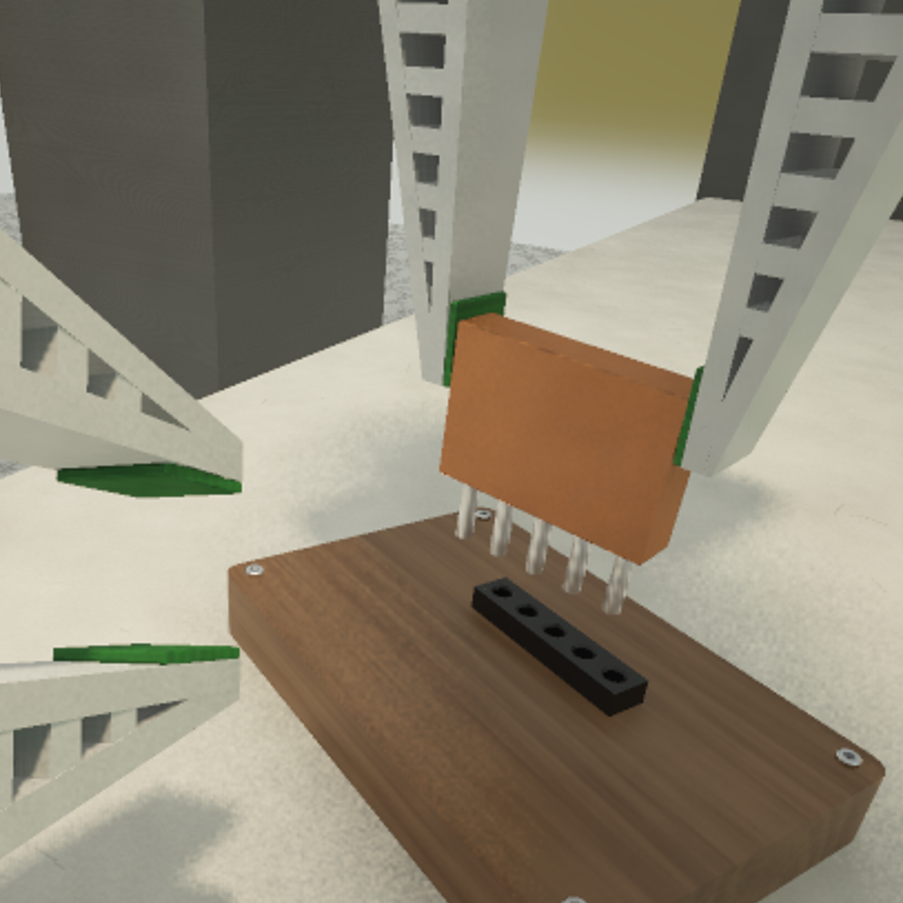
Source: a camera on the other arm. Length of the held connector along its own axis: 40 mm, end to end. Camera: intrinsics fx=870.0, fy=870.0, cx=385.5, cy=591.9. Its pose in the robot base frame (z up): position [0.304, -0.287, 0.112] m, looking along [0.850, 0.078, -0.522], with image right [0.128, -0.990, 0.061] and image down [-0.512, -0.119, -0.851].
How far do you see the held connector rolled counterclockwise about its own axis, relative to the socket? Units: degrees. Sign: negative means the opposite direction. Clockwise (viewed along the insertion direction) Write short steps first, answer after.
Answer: Across its bottom, its midline runs from (458, 531) to (618, 613)
Matched to the socket, that would run from (475, 525) to (601, 622)
So it's rolled about 15° counterclockwise
So: 15
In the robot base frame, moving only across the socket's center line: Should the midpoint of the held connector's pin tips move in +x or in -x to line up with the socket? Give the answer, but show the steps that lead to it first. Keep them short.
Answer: Move right ≈ 5.8 mm, along [-0.12, -0.99, 0.00]
Move away from the camera ≈ 6.0 mm, along [0.99, -0.12, 0.00]
x: 5.8 × -0.12 + 6.0 × 0.99 = 5.2 mm
So: +x
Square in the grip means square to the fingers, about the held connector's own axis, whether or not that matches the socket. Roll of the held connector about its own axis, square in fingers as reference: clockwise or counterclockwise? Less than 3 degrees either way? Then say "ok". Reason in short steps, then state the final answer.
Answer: Across its bottom, its midline runs from (458, 531) to (618, 613)
Square in the fingers, that would run from (458, 531) to (618, 613)
So it's rolled about 0°
So: ok
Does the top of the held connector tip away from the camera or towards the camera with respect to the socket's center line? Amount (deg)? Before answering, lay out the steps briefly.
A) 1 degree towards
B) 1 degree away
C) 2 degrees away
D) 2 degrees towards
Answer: If it were straight, the held connector would be seen about 61° from end-on
It's seen about 59° from end-on
Its top leans 61 - 59 = 2° towards the camera, so its bottom points away from the camera
So: D
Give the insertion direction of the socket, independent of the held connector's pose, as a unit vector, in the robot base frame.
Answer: [0.00, 0.00, -1.00]
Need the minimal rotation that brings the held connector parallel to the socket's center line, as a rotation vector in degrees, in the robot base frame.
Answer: [-2, 2, 0]
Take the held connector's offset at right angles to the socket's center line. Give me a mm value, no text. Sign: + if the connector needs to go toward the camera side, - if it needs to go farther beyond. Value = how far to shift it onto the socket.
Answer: -6.0
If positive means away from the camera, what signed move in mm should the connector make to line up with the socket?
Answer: +6.0 mm
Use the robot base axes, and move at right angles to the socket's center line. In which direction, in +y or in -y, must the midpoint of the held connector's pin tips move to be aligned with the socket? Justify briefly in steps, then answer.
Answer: Move right ≈ 5.8 mm, along [-0.12, -0.99, 0.00]
Move away from the camera ≈ 6.0 mm, along [0.99, -0.12, 0.00]
y: 5.8 × -0.99 + 6.0 × -0.12 = -6.5 mm
So: -y
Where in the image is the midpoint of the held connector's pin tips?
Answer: (533, 570)
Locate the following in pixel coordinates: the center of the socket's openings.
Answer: (555, 630)
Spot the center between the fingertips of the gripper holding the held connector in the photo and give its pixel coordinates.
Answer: (574, 414)
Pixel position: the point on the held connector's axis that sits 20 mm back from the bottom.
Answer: (555, 468)
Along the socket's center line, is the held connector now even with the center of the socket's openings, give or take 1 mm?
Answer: no
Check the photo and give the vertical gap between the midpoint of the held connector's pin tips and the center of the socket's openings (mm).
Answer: 15.5
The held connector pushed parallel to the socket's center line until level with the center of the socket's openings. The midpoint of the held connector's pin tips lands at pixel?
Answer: (521, 641)
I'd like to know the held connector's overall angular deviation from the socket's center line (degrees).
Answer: 3
